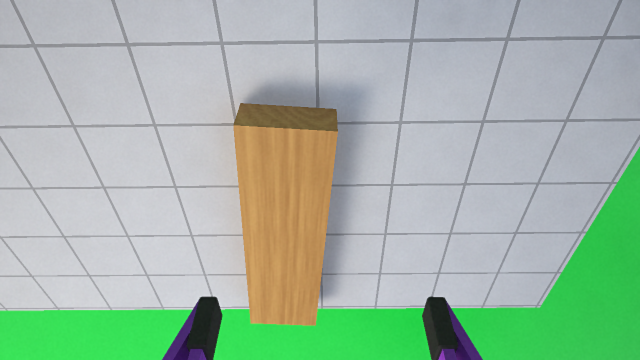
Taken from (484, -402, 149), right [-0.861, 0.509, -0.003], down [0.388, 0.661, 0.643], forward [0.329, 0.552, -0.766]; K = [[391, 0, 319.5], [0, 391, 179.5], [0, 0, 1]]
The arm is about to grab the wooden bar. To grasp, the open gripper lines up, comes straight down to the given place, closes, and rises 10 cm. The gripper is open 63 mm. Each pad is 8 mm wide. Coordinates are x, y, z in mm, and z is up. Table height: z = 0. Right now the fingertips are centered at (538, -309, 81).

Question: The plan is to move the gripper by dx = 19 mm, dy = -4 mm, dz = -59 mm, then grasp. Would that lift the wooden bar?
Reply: No.
